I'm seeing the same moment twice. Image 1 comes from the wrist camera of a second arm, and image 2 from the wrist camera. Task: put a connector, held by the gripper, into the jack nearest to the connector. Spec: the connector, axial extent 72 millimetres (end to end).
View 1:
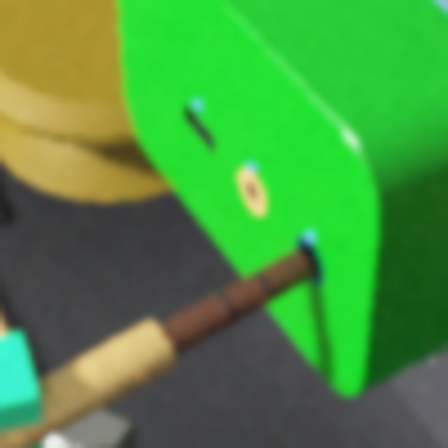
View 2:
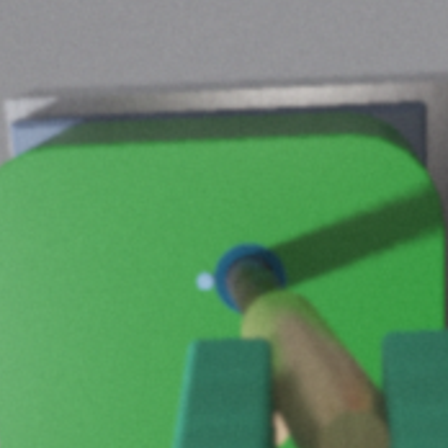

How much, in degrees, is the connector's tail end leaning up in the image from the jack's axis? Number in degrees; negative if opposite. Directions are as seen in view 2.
0
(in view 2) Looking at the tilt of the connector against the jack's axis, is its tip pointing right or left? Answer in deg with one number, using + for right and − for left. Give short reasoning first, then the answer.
Tip at (249, 279)
50 mm back along its center line: (311, 377)
If it were straight, that would be at (226, 383)
The difference has a component of 84.5 px right
At about 9.93 px/mm, that's 84.5 / 9.93 = 8.5 mm
Its tail end leans asin(8.5 / 50) = 10° that way, so its tip points left
Final answer: -10
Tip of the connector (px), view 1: (307, 261)
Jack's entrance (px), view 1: (310, 260)
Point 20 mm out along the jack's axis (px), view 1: (213, 302)
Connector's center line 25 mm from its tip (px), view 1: (187, 329)
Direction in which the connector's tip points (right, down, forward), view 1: [0.86, -0.46, 0.19]
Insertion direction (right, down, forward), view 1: [0.88, -0.35, 0.31]
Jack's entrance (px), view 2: (250, 279)
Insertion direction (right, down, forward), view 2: [0.00, -0.36, 0.93]
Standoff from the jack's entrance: 0.5 mm
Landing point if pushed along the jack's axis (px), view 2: (249, 279)
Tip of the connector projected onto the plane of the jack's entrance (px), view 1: (310, 260)
